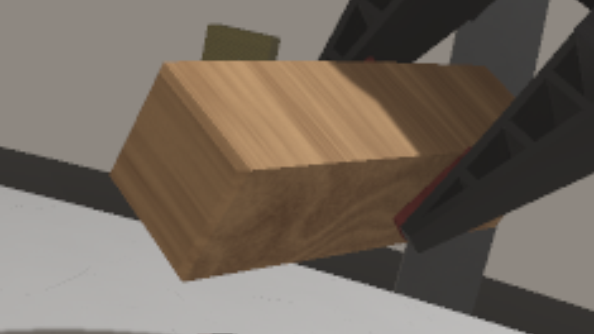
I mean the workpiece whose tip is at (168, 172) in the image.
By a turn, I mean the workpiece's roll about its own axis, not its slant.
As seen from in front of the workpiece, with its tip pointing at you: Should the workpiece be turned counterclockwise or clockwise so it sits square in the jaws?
Counterclockwise
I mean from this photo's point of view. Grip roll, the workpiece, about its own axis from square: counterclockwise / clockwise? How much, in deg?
Clockwise, 7°
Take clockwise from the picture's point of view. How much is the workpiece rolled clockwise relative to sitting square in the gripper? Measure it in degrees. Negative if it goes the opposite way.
7
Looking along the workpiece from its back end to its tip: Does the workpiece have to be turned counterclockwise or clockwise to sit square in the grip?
Clockwise
